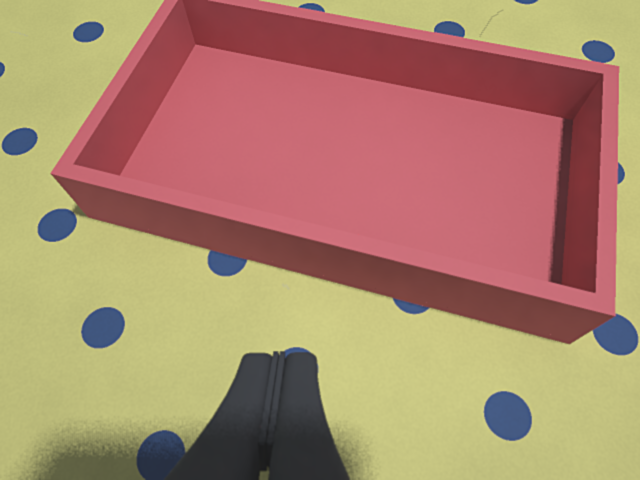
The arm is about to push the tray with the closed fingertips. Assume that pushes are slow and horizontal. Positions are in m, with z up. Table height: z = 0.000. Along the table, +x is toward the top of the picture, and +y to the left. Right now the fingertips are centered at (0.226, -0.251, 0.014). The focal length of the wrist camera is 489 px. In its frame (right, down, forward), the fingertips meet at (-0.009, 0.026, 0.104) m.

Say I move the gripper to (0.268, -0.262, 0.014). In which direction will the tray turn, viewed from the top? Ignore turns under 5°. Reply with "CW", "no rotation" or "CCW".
no rotation

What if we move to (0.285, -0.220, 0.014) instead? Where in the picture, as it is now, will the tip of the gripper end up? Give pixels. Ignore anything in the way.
(170, 143)
